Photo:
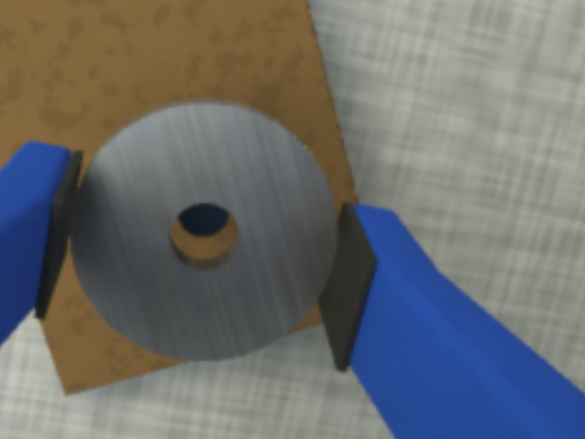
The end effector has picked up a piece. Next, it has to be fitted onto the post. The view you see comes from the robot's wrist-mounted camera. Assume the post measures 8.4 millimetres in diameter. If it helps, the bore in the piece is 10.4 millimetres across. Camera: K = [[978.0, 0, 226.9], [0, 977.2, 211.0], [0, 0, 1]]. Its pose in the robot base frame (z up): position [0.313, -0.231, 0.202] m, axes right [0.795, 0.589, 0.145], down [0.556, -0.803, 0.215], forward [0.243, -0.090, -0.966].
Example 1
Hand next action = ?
It's lined up and straight, so guide it straight on.
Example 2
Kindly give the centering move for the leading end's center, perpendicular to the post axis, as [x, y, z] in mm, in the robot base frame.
[-0.3, 0.6, 0.0]
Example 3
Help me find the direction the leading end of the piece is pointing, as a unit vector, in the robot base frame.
[0.05, 0.07, -1.00]
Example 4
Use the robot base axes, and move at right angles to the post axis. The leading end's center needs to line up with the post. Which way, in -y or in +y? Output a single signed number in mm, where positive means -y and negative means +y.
-1
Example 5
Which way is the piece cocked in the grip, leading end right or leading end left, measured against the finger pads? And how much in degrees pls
0.4 deg left
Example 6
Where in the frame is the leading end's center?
(203, 226)
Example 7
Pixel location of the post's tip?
(203, 212)
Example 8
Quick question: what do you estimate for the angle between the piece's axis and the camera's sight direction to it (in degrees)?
15.2
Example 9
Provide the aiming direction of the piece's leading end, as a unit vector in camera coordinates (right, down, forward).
[-0.06, -0.24, 0.97]
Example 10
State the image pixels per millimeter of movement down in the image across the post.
6.0
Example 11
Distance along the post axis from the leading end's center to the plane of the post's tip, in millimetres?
Hard to tell when looking along the axis: about 2 to 19 mm. A side view would help.
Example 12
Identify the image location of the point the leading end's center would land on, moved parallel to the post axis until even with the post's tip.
(202, 216)
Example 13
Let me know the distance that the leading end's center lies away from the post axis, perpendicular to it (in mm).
1
